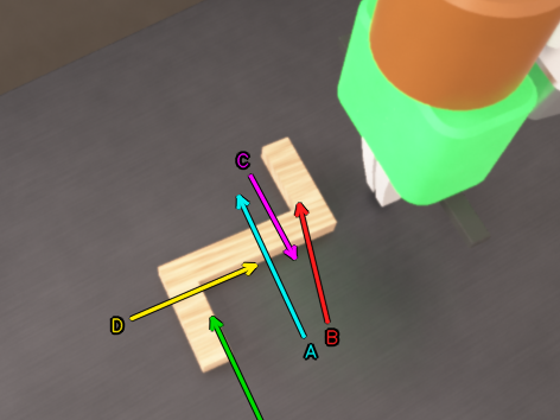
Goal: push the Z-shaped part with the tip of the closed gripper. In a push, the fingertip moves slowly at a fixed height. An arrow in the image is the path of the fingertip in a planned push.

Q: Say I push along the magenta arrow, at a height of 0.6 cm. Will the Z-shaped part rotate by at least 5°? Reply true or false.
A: true

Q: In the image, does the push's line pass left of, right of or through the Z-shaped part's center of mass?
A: Right of it

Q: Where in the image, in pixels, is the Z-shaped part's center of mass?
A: (247, 248)

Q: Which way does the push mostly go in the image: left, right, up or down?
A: down
